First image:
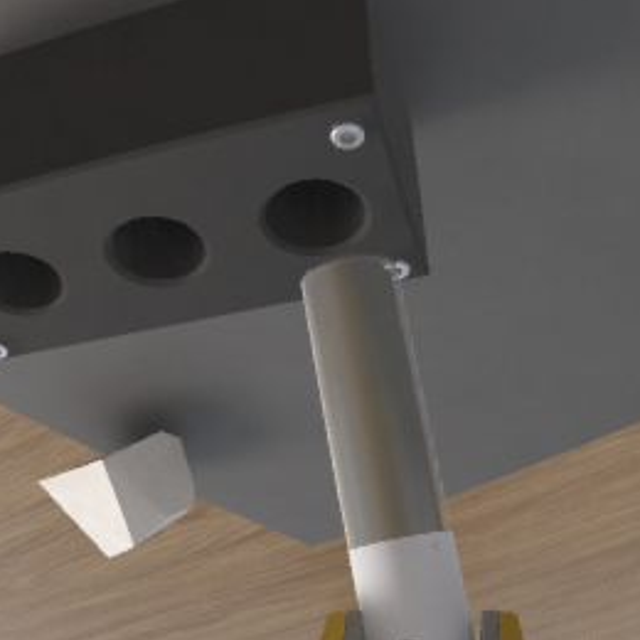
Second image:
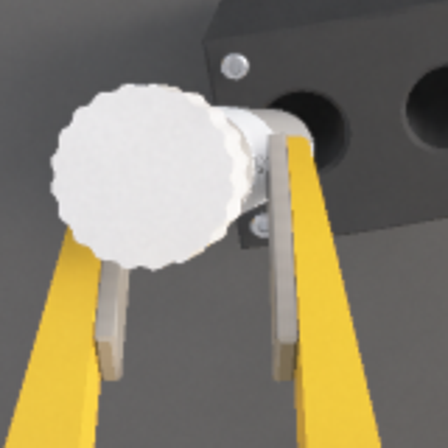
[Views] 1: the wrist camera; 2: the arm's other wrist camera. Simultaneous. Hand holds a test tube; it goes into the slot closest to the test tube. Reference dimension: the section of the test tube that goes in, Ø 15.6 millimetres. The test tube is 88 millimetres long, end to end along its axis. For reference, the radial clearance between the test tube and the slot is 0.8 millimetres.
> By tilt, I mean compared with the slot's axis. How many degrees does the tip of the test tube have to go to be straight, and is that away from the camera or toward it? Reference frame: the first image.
18°, away from the camera
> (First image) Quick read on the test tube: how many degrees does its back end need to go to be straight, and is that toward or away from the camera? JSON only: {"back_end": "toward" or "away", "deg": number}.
{"back_end": "toward", "deg": 18}
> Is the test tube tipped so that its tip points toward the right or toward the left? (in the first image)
Its tip points toward the left.
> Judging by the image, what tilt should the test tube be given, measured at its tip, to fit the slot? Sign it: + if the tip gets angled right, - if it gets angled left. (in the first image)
8°
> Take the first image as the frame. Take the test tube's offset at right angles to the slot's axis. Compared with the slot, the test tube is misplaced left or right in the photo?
Right
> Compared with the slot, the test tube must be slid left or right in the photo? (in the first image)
Left
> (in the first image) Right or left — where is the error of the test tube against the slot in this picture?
Right
